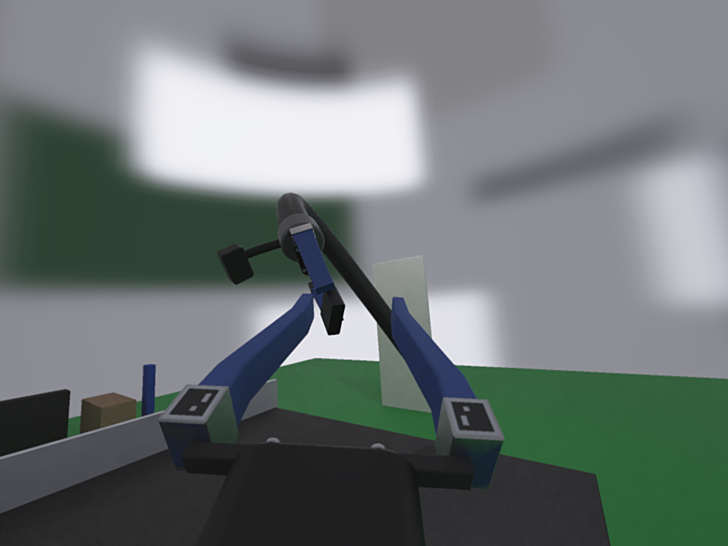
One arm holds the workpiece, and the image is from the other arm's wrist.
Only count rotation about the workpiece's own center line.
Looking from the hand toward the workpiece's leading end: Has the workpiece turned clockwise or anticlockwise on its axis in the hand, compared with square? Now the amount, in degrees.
Anticlockwise, 21°

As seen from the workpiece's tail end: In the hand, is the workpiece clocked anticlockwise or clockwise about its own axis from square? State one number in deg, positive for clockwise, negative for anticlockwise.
-21
